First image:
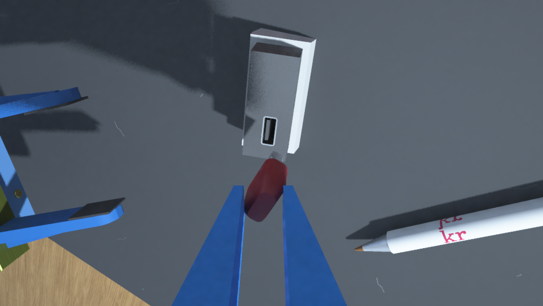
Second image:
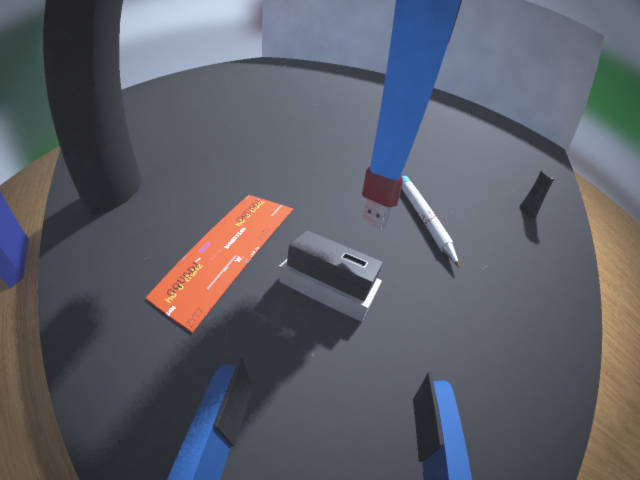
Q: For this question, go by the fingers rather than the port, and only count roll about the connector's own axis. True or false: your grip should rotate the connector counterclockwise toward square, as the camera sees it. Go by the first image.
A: True
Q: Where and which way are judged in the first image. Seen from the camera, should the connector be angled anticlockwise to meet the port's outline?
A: Yes
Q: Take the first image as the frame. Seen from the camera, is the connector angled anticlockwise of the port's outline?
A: No
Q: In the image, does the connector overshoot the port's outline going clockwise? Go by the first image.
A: Yes.
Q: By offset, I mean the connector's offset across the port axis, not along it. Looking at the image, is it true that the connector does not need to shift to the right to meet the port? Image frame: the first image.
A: Yes
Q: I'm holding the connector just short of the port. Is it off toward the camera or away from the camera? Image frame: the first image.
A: It's off away from the camera.
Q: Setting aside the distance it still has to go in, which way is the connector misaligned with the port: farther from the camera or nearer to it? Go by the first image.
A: Farther
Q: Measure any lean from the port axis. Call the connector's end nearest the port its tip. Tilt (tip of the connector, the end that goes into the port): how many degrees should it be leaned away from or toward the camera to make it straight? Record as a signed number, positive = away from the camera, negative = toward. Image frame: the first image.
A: -5°
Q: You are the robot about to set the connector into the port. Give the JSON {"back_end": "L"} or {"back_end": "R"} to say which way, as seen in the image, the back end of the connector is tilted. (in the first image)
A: {"back_end": "R"}
